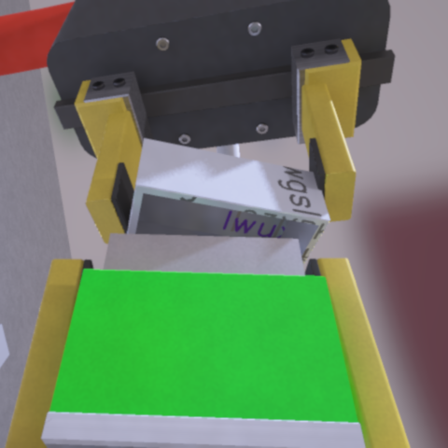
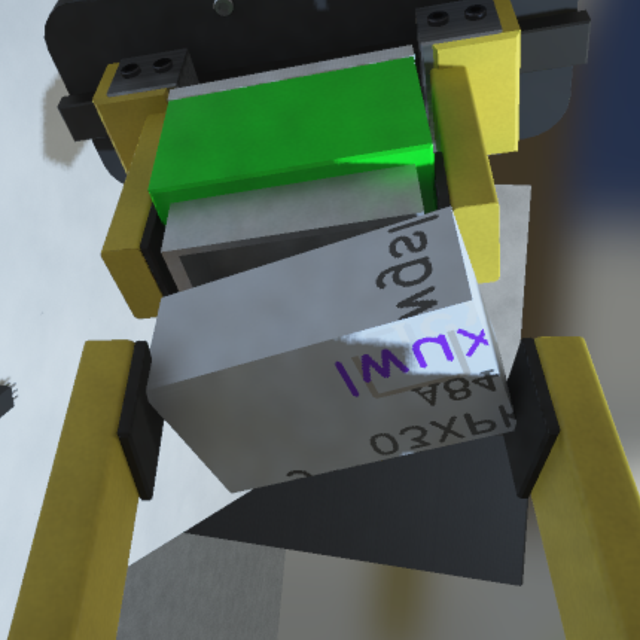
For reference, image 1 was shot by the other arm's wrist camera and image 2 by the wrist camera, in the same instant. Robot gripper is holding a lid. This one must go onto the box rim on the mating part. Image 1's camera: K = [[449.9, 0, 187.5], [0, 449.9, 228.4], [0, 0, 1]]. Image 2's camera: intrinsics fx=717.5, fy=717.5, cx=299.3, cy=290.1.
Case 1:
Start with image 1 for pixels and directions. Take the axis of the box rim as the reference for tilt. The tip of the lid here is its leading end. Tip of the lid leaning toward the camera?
Yes
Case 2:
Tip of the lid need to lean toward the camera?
No
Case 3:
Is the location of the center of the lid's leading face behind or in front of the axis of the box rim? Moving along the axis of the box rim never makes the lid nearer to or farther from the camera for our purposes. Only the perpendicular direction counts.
In front
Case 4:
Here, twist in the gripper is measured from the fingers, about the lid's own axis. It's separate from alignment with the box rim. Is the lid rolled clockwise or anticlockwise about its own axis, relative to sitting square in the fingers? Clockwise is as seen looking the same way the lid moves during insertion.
Anticlockwise
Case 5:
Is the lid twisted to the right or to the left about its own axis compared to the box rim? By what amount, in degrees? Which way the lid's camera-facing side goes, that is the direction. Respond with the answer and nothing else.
Right, 11.7°
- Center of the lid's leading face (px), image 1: [220, 244]
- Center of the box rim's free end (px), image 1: [202, 268]
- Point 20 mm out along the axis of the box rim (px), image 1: [202, 215]
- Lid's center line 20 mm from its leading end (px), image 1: [218, 198]
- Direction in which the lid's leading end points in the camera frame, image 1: [-0.03, 0.69, -0.73]
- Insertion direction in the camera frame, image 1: [-0.03, 0.73, -0.69]
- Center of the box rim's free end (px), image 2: [303, 283]
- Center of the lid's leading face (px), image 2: [331, 315]
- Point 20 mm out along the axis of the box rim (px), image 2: [303, 370]
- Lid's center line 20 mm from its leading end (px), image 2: [333, 405]
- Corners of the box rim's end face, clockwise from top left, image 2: [160, 252], [424, 212], [434, 313], [203, 343]
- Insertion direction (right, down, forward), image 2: [0.00, -0.72, 0.69]
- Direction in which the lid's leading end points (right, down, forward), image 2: [0.02, -0.68, 0.73]
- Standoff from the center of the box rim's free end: 8 mm
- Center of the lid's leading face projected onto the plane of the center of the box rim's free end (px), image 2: [330, 284]
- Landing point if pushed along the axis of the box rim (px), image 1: [220, 266]
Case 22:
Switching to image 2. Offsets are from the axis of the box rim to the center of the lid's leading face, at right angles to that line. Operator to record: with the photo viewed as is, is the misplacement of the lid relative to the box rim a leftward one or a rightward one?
Rightward
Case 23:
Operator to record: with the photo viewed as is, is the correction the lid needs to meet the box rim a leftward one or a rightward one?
Leftward
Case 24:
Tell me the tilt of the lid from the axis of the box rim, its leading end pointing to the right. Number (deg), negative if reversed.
0.7
